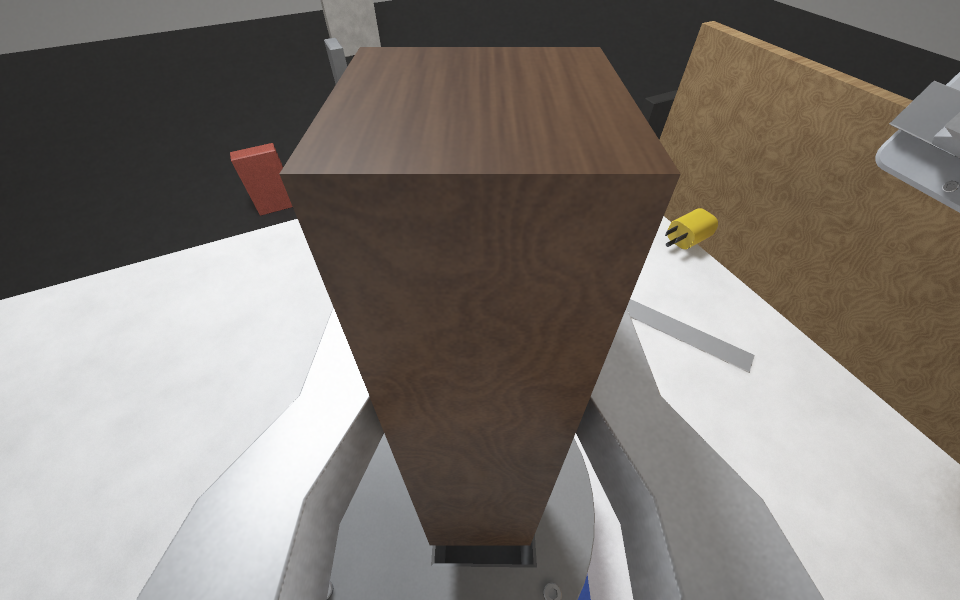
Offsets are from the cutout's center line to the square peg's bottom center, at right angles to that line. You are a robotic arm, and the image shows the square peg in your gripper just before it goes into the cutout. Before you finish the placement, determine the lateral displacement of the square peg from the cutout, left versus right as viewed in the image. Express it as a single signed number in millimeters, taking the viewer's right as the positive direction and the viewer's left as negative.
-1.6 mm
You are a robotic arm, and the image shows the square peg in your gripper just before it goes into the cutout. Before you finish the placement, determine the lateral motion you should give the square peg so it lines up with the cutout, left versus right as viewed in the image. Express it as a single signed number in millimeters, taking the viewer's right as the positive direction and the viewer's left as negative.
+1.6 mm
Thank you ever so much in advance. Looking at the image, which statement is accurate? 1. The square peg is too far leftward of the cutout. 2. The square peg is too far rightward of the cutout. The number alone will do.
1
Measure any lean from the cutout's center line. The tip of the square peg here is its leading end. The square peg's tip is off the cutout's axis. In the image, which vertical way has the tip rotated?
Down
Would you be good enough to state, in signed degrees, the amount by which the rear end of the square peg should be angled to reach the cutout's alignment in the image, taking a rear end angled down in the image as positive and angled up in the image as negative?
+3°
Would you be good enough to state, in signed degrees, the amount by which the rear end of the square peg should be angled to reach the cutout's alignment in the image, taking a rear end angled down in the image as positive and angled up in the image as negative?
+3°
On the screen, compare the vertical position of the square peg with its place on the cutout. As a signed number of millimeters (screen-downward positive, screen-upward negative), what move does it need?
+1.6 mm
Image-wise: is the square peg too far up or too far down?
Too far up
